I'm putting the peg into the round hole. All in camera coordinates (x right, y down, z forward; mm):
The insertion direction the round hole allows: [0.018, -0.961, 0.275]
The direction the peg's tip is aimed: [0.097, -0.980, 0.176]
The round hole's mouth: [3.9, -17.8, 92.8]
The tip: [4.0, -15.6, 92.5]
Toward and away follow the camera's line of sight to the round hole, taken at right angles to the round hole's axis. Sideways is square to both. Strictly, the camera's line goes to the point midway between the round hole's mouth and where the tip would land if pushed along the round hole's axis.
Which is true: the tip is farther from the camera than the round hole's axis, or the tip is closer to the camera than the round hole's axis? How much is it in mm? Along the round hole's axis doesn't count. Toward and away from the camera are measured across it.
0.3 mm farther
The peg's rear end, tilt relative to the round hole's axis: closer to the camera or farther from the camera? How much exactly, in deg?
6° farther
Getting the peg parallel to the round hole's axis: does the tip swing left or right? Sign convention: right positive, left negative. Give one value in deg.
-5
